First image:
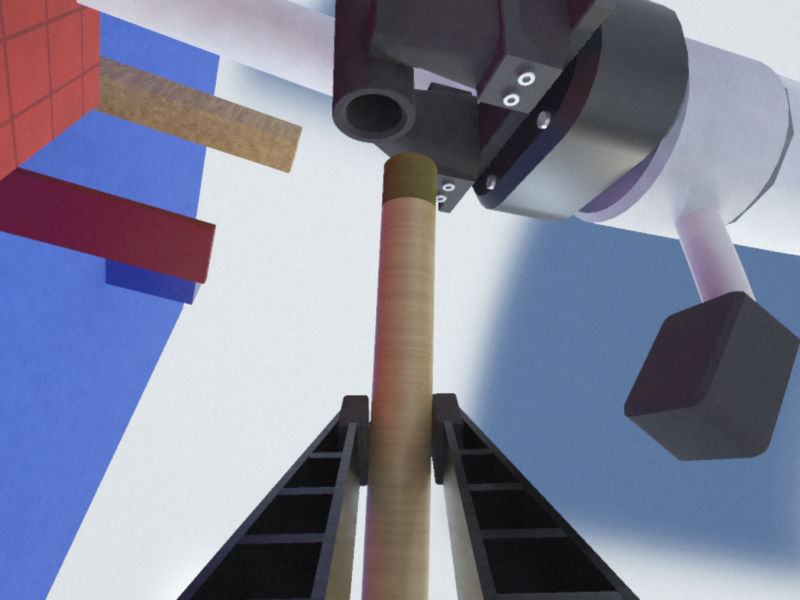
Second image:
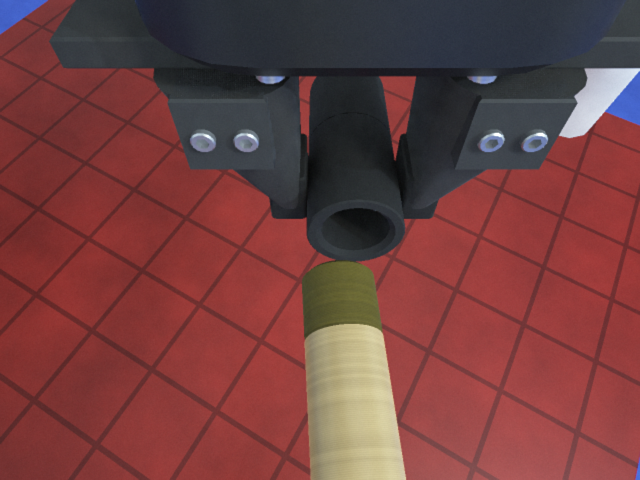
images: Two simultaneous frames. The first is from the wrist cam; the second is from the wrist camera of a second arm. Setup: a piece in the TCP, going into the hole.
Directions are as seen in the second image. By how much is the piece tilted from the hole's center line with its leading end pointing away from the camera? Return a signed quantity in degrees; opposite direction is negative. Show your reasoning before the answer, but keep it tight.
Leading end at [337, 276]
30 mm back along its center line: [352, 429]
If it were straight, that would be at [341, 428]
The difference has a component of 2.1 px away from the camera
At about 1.56 px/mm, that's 2.1 / 1.56 = 1.3 mm
Its back end leans asin(1.3 / 30) = 2° that way, so its leading end points towards the camera
Final answer: -2
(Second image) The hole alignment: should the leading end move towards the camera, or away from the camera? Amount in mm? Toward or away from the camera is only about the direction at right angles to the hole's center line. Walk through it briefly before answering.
The second image: leading end at [337, 276], hole at [355, 234]
The first image: leading end at [410, 165], hole at [373, 118]
Let g be the gap along the axis, d the offset away from the second image's camera, and s the offset to the right in the second image
s ≈ -4.6 mm
In the second image it looks 8.6 mm out along the axis: 0.79 g + 0.62 d + 0.02 s = 8.6
In the first image it looks 10.2 mm across the axis (right is positive): -0.99 d - 0.17 s = 10.2
Solving: g = 18.5 mm, d = -9.5 mm
Final answer: Away, 9.5 mm
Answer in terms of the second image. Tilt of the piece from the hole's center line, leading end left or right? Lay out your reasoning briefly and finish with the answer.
Leading end at [337, 276]
30 mm back along its center line: [352, 429]
If it were straight, that would be at [341, 428]
The difference has a component of 10.9 px right
At about 5.96 px/mm, that's 10.9 / 5.96 = 1.8 mm
Its back end leans asin(1.8 / 30) = 3° that way, so its leading end points left
Final answer: Left
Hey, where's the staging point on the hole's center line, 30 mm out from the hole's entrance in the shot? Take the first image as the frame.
[374, 206]
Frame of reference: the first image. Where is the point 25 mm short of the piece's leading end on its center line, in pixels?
[407, 247]
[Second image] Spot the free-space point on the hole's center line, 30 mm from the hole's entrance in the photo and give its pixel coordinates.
[362, 346]
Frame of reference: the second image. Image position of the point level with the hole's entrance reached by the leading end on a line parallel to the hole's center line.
[335, 210]
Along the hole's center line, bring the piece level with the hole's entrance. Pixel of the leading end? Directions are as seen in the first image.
[408, 111]
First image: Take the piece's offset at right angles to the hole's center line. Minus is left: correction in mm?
-10.4 mm
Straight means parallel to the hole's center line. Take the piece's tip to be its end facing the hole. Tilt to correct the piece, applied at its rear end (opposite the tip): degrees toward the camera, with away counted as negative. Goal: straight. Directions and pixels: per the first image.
3°
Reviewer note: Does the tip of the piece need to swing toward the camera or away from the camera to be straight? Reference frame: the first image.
The tip needs to swing 3° away from the camera.
